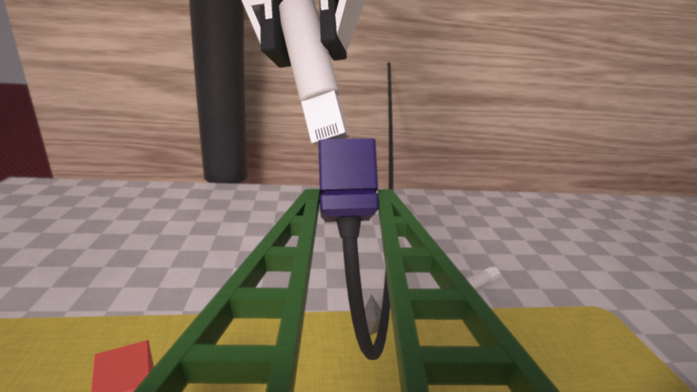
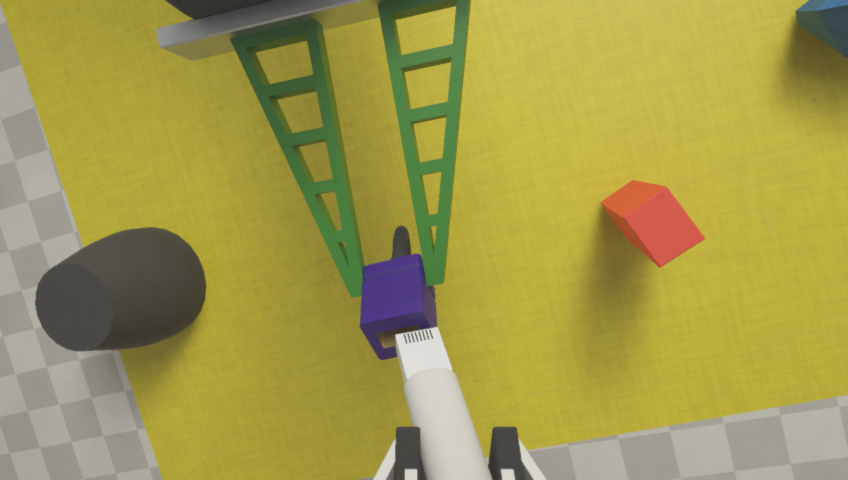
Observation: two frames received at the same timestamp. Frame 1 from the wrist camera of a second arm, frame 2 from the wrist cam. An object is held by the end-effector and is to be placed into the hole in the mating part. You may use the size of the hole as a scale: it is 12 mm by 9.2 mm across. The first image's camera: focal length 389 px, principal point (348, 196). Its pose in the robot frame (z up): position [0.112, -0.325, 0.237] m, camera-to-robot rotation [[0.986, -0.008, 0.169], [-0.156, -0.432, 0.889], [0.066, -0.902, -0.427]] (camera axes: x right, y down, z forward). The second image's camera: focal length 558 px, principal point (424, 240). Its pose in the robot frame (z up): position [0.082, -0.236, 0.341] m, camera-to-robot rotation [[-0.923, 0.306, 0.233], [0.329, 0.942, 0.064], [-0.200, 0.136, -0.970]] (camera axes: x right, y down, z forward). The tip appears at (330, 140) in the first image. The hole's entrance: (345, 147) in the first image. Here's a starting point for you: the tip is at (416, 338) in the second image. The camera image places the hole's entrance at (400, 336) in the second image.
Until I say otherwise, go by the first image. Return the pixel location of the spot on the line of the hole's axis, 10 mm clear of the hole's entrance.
(344, 119)
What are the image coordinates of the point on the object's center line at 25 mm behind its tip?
(313, 72)
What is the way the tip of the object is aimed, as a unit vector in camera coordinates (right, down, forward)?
[0.25, 0.96, -0.16]
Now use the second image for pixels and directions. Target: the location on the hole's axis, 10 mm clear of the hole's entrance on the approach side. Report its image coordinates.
(400, 367)
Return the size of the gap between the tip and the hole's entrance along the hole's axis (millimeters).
2.4
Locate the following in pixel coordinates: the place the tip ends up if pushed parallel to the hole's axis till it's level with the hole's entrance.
(416, 331)
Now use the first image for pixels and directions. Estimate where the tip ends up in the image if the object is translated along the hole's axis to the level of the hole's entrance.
(331, 147)
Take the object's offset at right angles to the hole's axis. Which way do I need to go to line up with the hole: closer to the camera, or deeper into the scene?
Deeper into the scene.
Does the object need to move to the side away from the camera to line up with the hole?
Yes
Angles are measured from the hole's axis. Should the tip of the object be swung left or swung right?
It should be swung left.
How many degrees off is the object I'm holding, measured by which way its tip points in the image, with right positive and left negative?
12°
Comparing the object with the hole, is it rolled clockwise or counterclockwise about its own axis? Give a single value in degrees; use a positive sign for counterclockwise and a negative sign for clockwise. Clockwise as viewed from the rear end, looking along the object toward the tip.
-17
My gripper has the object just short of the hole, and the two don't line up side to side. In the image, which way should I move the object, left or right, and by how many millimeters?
Right, 4.9 mm
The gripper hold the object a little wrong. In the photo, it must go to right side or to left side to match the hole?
Right side
